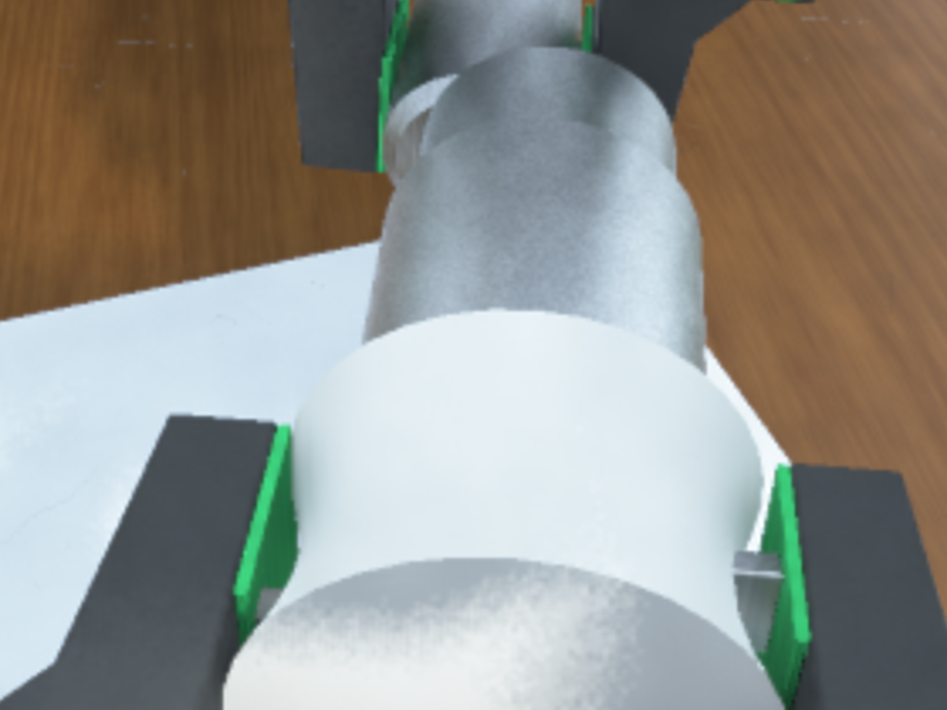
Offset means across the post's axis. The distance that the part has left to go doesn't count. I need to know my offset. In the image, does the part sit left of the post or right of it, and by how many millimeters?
Right of it, 8.4 mm
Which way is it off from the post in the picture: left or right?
Right
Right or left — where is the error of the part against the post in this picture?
Right
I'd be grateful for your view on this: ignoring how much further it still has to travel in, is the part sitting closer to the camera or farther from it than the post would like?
closer
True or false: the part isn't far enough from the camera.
True
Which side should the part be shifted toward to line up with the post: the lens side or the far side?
the far side
